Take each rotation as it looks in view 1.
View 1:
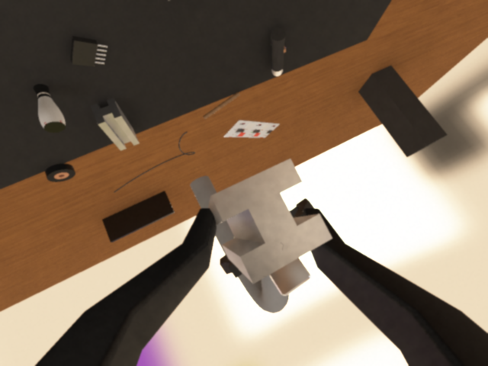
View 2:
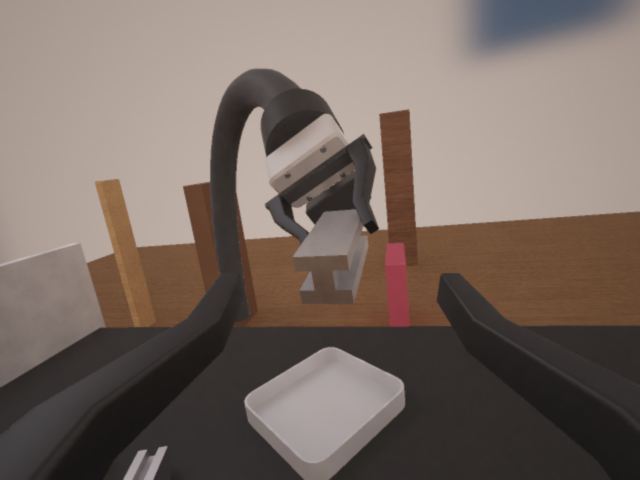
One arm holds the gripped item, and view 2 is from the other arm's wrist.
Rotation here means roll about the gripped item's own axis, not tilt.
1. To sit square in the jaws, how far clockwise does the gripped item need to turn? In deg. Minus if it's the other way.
26.7
